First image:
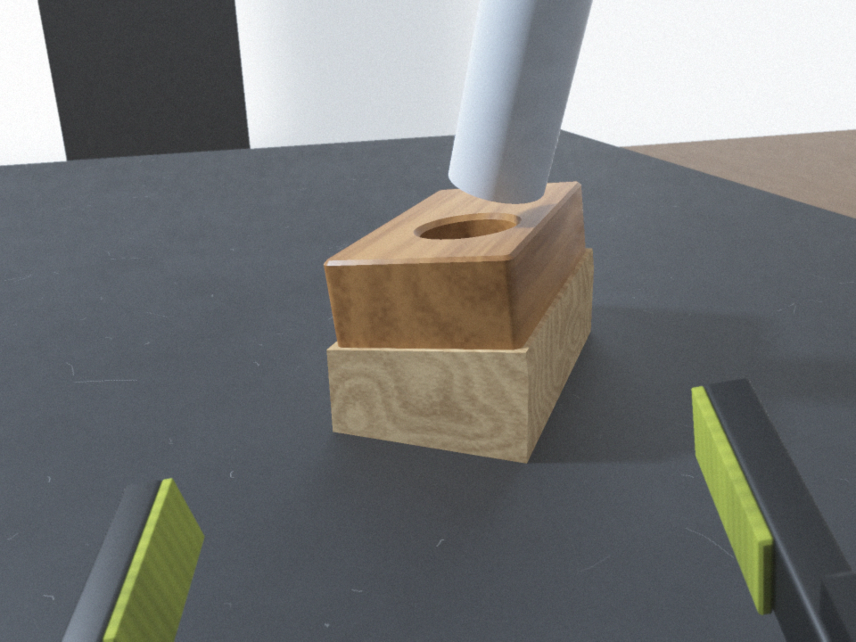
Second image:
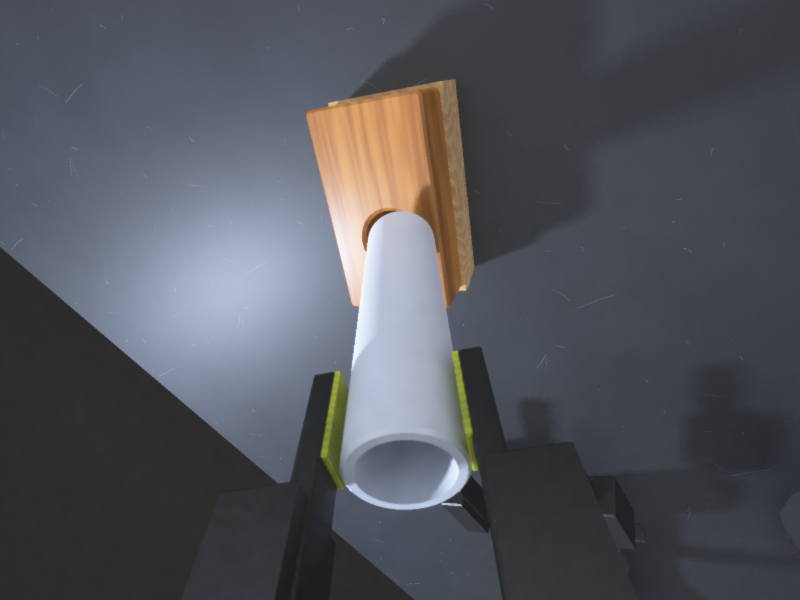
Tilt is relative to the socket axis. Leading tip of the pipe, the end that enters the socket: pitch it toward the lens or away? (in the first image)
Toward the lens

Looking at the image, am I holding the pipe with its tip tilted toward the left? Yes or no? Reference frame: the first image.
Yes

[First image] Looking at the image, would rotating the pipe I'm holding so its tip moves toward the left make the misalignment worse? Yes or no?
Yes

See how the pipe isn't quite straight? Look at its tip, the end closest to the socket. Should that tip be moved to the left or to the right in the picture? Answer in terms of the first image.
Right

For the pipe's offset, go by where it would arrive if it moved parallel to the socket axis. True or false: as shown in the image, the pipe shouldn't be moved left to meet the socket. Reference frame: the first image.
False

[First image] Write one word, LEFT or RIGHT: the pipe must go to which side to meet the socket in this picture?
LEFT

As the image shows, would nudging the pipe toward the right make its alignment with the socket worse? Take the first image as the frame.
Yes
